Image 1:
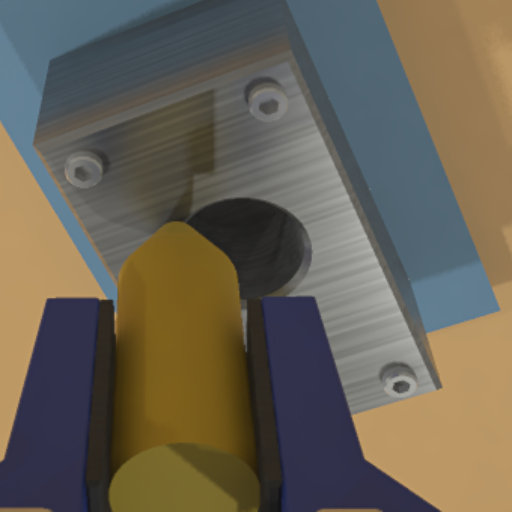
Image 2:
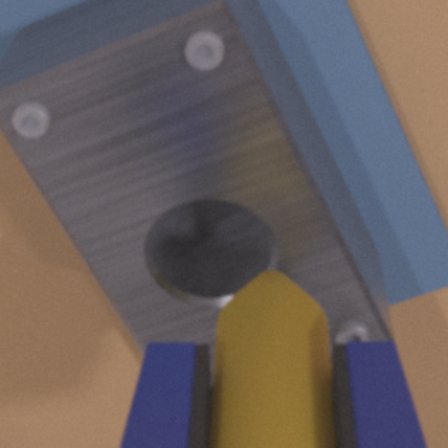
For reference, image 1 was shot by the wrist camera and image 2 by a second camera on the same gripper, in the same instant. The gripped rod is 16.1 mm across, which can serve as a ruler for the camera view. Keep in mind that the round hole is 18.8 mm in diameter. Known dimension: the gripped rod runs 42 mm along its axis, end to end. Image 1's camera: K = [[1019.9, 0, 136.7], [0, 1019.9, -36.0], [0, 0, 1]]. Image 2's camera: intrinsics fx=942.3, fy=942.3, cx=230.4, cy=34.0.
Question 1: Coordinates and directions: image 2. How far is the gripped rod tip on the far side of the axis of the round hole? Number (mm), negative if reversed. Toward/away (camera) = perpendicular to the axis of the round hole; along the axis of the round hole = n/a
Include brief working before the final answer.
Image 2: tip at (272,284), round hole at (211,254)
Image 1: tip at (176,236), round hole at (240,255)
Let g be the gap along the axis, d the offset away from image 2's camera, and s the offset to the right in image 2
s ≈ 9.5 mm
In image 2 it looks 3.9 mm out along the axis: 0.62 g + 0.79 d - 0.04 s = 3.9
In image 1 it looks -3.2 mm out along the axis: 0.66 g - 0.75 d - 0.1 s = -3.2
Solving: g = 1.5 mm, d = 4.3 mm
So: 4.3
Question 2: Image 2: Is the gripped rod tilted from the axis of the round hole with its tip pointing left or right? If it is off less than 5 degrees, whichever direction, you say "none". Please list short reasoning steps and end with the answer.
Tip at (272,284)
20 mm back along its center line: (272,382)
If it were straight, that would be at (274,382)
The difference has a component of 1.9 px left
At about 7.41 px/mm, that's 1.9 / 7.41 = 0.3 mm
Its rear end leans asin(0.3 / 20) = 1° that way, so its tip points right
So: none
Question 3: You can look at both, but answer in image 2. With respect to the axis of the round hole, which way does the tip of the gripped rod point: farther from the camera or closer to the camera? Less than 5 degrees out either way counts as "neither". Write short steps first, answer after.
If it were straight, the gripped rod would be seen about 40° from end-on
It's seen about 40° from end-on
Its rear end leans 40 - 40 = 0°
So: neither
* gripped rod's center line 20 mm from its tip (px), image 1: (179,342)
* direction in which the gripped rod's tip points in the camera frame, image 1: [0.01, -0.42, 0.91]
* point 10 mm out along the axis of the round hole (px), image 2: (208,298)
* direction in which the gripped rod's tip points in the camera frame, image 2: [0.04, -0.42, 0.91]
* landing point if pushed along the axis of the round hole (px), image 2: (272,278)
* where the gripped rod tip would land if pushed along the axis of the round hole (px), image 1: (176,229)
